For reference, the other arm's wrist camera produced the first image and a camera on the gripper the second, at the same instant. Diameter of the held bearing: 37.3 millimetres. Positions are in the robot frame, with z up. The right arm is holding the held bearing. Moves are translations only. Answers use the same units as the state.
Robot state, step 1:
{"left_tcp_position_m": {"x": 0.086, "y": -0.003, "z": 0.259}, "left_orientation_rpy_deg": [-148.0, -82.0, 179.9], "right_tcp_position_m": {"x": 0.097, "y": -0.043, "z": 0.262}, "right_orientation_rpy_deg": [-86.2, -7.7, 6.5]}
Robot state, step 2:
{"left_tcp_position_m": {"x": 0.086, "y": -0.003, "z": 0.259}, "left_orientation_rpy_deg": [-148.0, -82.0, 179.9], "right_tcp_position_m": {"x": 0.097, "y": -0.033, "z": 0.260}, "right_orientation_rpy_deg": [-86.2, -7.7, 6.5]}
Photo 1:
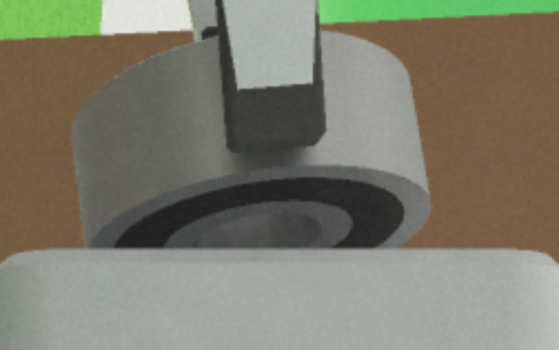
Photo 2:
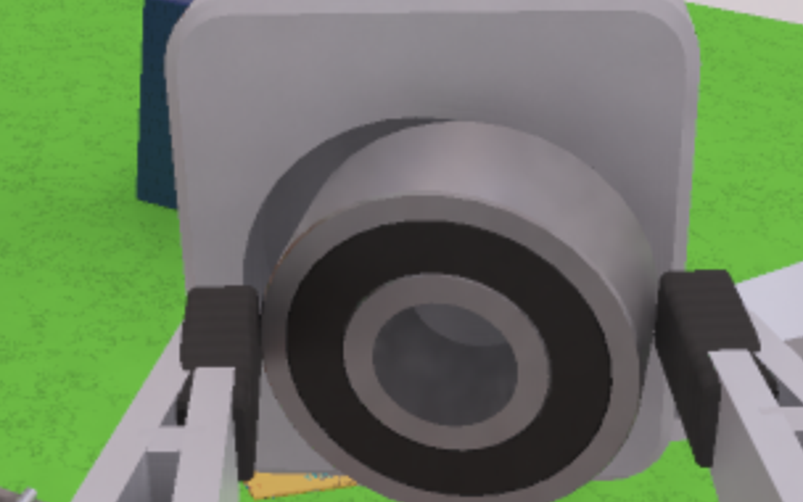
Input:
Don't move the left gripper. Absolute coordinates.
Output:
{"x": 0.086, "y": -0.003, "z": 0.259}
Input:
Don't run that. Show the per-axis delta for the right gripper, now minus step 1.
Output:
{"x": 0.000, "y": 0.010, "z": -0.002}
